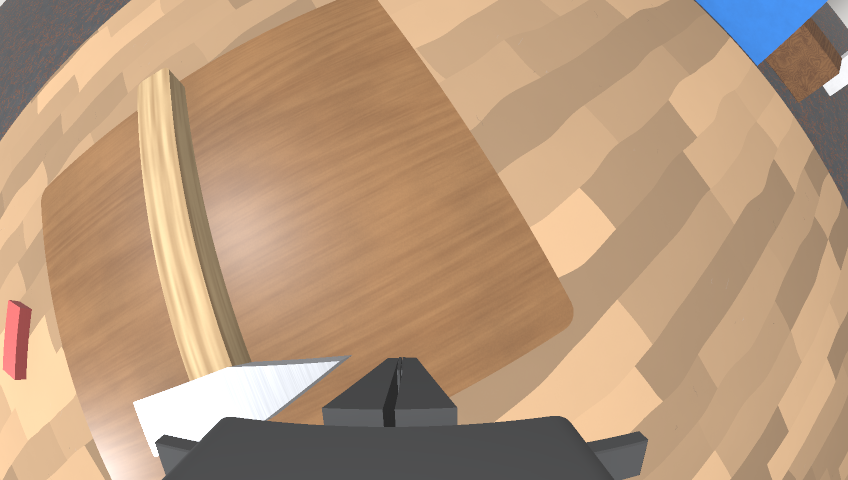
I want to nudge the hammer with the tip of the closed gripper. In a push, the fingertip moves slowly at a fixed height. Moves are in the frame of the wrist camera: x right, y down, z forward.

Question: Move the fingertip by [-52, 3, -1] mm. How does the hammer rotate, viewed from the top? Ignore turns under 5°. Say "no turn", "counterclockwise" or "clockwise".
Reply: counterclockwise

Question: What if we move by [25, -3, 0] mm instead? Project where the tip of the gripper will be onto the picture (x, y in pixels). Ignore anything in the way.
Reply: [463, 368]
